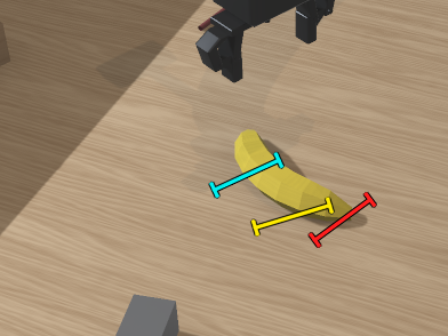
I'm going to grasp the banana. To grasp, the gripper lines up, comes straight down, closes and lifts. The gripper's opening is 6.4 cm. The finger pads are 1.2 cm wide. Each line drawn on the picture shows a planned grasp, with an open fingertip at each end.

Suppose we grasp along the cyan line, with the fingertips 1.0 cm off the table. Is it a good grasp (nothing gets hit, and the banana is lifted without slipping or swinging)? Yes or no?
Yes
